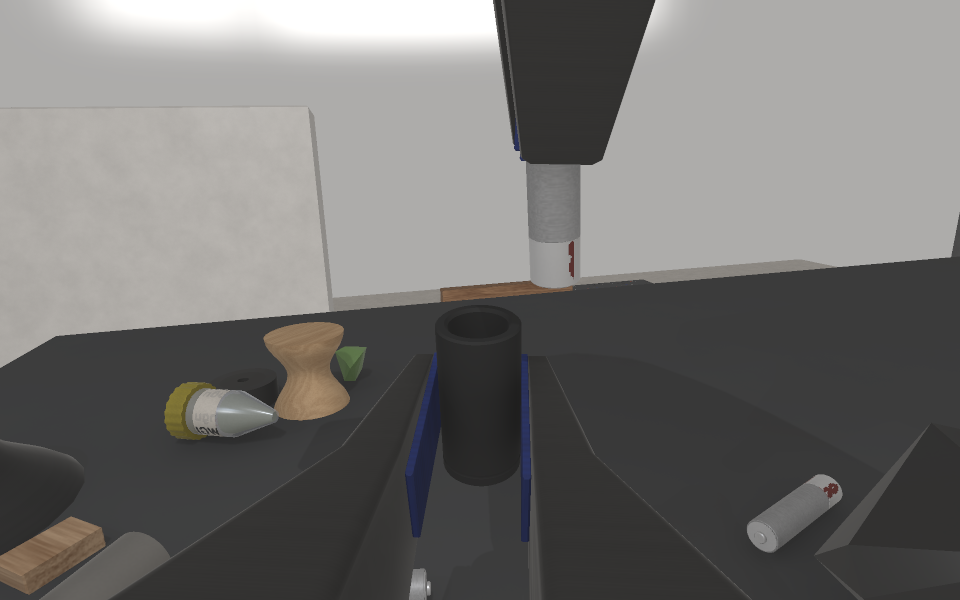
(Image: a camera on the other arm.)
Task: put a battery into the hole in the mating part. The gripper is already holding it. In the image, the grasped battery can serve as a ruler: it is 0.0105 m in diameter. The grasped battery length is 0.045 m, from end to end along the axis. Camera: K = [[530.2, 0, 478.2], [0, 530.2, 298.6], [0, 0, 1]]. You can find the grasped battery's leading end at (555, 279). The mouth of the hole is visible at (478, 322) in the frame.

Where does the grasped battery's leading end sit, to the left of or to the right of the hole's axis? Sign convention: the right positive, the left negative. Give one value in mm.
15.0

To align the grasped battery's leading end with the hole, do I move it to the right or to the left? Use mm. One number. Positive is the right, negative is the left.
-15.0

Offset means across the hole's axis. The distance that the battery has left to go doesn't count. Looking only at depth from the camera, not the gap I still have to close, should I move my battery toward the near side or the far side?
Toward the near side.

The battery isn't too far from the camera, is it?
Yes, it is.

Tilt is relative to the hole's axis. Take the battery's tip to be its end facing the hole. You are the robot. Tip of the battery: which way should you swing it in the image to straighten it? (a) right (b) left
b

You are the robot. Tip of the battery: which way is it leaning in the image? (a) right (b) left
a
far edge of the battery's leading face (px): (553, 271)
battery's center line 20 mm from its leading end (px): (553, 185)
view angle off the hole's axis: 63 deg
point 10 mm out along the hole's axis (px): (476, 271)
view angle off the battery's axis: 67 deg
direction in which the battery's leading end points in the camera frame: [0.08, 0.91, 0.41]

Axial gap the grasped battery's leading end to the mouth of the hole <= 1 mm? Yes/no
yes
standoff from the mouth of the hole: 0.7 mm
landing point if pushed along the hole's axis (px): (554, 283)
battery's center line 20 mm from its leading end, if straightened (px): (558, 185)
